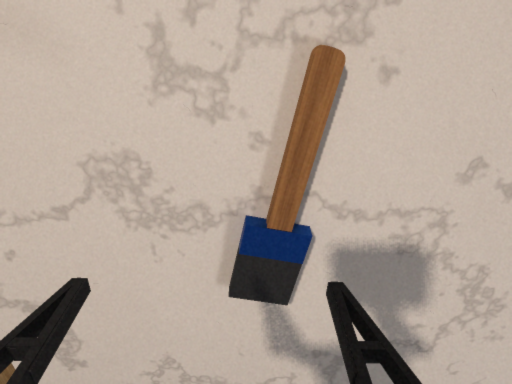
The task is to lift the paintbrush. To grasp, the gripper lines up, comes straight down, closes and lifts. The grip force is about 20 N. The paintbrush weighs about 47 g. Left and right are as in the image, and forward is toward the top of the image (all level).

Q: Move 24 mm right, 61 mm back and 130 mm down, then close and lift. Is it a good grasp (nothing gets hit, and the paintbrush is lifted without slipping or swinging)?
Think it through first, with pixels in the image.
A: Open fingertips: [219, 218] and [315, 220]
Their height above the table: 7 mm
Way in: clear.
The fingers overlap it by 6 mm from their tips.
Width at the pads: 34 mm
Once gripped, the pads press on it about 10° from head-on.
Weight: about 47 g
Center of mass: [280, 221], 7 mm horizontally from the middle of where it's gripped
The pads can hold that.
Answer: Yes
